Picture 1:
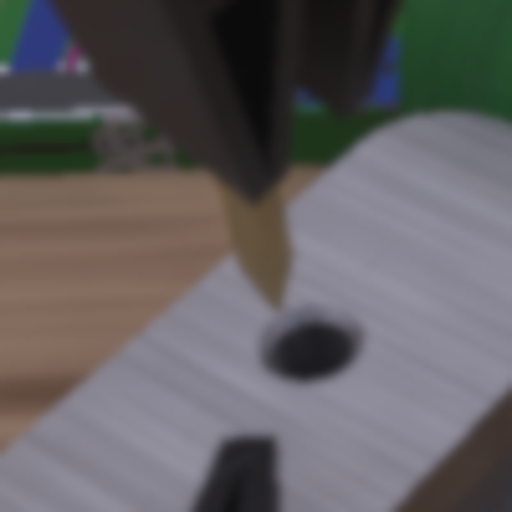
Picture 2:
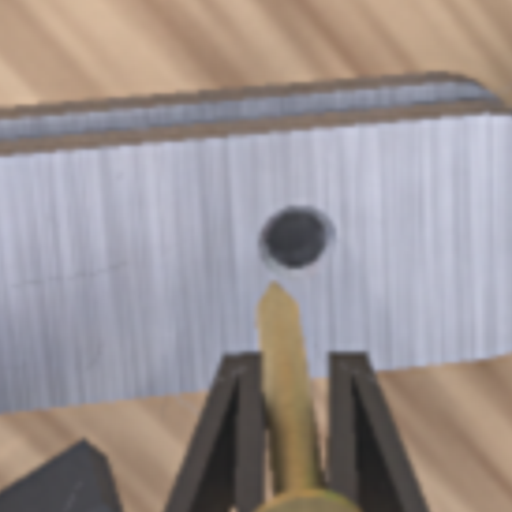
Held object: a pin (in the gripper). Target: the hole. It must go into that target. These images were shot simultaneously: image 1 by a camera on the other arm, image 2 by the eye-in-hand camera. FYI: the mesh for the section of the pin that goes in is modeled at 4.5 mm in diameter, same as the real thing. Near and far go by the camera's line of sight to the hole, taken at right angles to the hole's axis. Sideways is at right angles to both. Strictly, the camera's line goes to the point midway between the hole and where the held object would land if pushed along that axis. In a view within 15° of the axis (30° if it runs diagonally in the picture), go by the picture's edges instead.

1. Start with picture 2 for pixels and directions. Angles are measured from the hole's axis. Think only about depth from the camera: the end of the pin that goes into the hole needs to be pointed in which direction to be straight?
Away from the camera
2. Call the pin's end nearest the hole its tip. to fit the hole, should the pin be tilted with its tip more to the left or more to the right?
left
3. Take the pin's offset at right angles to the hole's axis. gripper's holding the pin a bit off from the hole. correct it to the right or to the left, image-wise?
to the right
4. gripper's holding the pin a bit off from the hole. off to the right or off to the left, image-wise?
to the left
